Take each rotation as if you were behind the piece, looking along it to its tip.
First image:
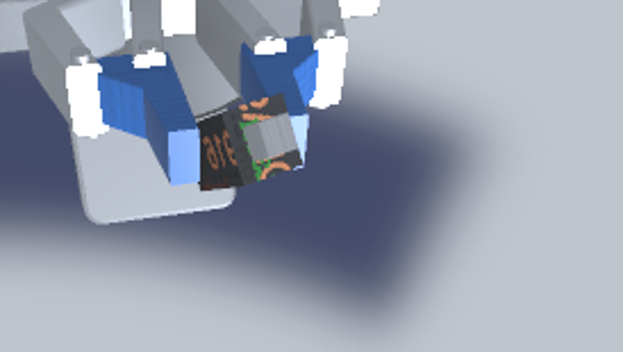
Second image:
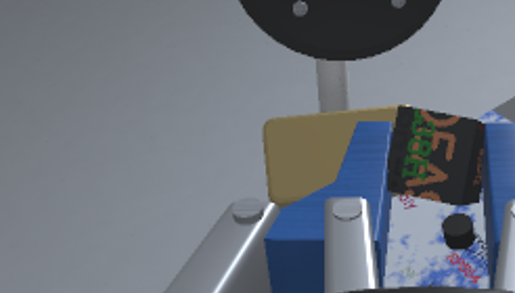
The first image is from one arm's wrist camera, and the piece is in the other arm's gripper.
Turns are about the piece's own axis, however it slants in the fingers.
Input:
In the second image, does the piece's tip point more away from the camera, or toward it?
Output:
Away
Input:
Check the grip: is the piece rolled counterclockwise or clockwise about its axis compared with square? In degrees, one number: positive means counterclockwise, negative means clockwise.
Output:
-10.8
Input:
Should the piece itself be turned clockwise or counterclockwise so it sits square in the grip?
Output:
Counterclockwise
